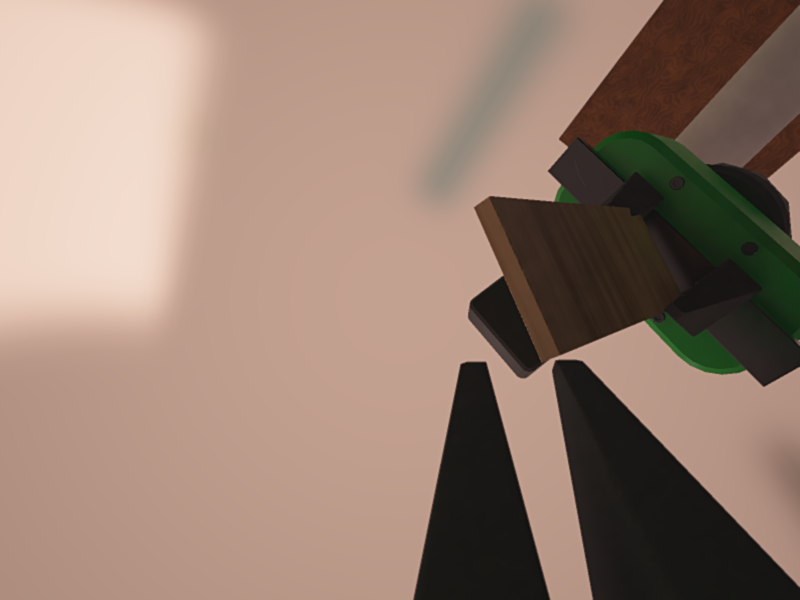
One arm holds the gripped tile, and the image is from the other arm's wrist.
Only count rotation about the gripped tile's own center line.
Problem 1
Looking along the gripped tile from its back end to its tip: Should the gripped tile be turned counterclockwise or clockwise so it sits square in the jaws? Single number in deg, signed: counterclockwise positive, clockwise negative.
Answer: -16
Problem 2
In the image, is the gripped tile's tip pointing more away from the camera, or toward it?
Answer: toward
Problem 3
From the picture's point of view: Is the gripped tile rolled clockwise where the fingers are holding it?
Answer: yes
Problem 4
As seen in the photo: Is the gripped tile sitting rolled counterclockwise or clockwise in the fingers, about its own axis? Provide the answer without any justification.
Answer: clockwise
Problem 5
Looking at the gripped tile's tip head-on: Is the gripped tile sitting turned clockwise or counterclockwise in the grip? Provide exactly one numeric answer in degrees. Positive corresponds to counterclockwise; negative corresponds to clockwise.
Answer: -16
